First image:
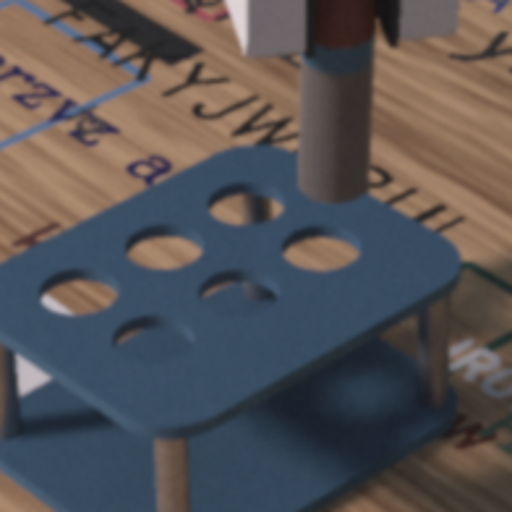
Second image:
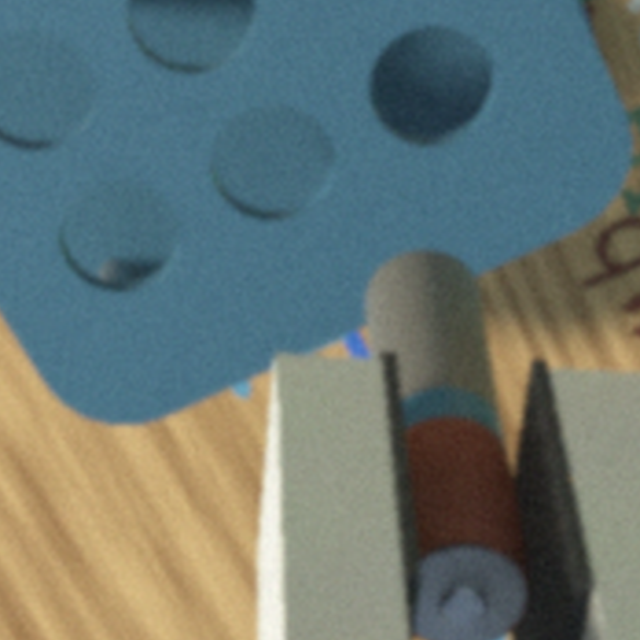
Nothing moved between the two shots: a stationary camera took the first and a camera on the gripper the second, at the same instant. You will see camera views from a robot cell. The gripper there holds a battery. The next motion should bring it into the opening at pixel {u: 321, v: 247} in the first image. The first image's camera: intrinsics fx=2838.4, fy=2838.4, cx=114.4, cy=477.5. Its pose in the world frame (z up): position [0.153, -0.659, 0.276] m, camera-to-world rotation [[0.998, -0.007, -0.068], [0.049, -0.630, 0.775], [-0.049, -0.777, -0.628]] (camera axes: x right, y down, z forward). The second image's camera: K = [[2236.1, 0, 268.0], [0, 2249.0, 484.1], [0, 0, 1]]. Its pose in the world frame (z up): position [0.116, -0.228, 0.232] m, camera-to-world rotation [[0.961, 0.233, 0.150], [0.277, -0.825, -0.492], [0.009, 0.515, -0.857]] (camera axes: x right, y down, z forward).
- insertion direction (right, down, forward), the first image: [0.05, 0.78, 0.63]
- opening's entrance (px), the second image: [432, 87]
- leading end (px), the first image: [333, 183]
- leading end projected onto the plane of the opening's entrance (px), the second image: [409, 208]
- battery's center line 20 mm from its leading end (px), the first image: [337, 70]
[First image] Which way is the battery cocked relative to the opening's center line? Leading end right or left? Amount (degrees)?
1.4° left
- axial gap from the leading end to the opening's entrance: 19.8 mm
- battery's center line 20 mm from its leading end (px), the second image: [439, 420]
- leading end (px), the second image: [422, 298]
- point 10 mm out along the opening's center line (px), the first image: [321, 192]
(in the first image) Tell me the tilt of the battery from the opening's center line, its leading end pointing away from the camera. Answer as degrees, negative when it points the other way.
+4.1
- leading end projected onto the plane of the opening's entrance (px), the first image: [333, 295]
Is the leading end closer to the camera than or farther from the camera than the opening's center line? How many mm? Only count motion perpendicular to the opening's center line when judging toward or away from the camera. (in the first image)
12.6 mm closer
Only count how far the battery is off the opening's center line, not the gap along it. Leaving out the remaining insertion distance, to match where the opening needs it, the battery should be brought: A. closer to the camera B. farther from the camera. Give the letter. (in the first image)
B
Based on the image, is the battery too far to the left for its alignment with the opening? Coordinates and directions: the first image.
No
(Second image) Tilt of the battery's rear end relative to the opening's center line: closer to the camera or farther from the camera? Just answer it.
farther
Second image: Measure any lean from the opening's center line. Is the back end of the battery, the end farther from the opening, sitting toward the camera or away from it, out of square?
Away from it
